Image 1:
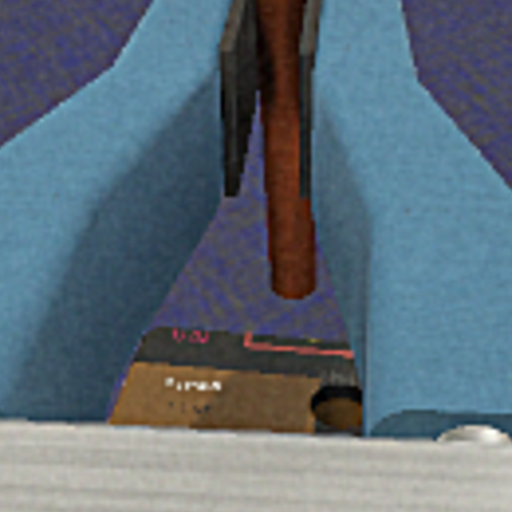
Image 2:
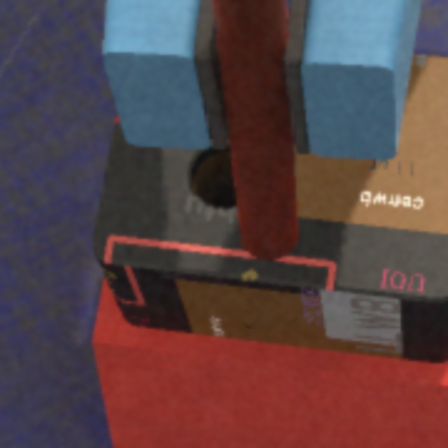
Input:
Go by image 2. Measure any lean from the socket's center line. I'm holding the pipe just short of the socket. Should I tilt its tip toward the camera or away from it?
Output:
Away from the camera.
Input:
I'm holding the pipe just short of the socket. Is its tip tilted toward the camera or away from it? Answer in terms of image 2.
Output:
Toward the camera.
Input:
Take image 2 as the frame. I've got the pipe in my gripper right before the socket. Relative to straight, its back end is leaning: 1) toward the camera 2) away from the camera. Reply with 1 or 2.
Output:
2
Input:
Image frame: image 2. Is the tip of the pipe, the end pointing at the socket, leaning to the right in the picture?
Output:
No
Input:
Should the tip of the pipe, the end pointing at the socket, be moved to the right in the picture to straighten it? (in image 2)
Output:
Yes
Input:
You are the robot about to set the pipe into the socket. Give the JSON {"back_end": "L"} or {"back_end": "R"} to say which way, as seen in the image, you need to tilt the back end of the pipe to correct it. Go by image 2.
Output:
{"back_end": "L"}
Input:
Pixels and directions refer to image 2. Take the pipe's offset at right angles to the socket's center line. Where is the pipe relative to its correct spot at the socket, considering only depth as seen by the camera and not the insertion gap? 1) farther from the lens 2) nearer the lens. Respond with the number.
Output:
2
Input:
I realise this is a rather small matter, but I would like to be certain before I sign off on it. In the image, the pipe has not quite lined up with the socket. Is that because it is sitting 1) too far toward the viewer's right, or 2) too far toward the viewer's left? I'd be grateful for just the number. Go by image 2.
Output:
1
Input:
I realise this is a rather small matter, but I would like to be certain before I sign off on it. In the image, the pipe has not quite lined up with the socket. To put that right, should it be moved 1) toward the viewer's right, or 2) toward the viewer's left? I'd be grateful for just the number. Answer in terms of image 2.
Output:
2
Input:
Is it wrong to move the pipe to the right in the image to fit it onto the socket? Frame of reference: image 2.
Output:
Yes
